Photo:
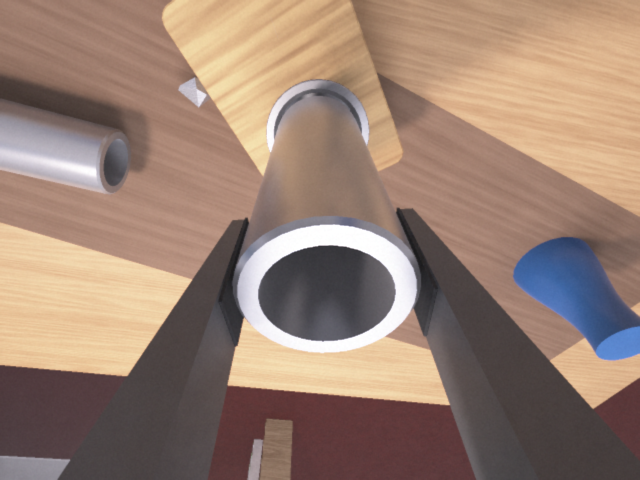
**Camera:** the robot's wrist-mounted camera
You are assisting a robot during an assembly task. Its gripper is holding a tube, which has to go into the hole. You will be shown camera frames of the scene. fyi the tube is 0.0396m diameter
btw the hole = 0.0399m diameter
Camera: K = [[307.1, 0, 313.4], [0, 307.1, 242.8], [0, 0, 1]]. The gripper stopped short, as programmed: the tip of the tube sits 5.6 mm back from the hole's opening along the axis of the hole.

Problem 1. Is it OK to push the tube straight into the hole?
Yes. It's lined up and straight, so guide it straight in.
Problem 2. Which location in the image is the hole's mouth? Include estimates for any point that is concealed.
[317, 137]
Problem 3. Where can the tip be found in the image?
[318, 140]
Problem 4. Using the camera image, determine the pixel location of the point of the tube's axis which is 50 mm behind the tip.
[320, 187]
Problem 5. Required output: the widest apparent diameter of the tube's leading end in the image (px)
83 px
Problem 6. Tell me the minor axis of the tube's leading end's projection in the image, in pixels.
82 px
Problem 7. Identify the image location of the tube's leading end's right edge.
[359, 137]
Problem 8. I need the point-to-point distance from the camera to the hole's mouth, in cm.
16.1 cm
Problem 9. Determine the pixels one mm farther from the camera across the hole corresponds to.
2.0
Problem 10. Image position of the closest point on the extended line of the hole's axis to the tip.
[318, 141]
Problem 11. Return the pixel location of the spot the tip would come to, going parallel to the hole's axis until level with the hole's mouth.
[317, 137]
